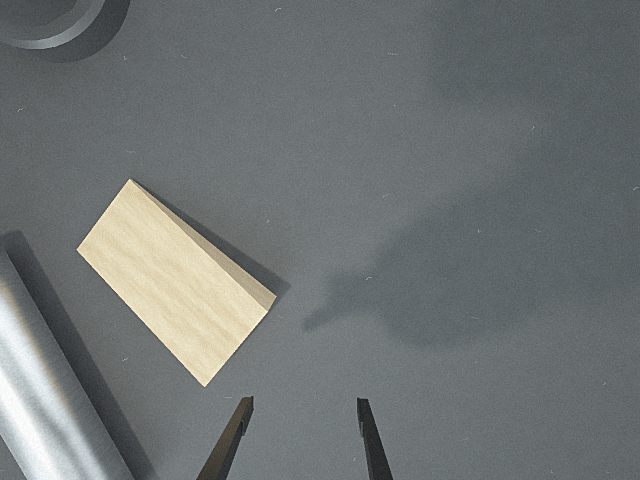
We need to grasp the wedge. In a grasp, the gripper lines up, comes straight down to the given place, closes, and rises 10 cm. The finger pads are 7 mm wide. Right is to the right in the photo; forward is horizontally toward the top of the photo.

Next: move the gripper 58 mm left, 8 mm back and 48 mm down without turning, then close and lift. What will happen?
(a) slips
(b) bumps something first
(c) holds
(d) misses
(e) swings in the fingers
a

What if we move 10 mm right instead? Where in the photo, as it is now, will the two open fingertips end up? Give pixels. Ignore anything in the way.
(276, 403) and (379, 404)

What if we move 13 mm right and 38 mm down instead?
(291, 362) and (373, 363)

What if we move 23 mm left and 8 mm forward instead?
(201, 384) and (304, 385)
